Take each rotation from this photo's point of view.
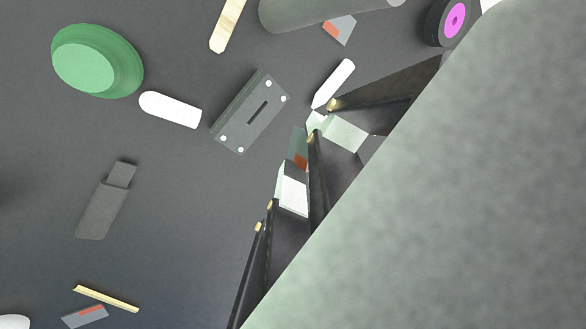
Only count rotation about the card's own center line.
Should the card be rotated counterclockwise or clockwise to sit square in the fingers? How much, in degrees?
Clockwise, 11°
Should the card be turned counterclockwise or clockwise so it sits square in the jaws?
Clockwise
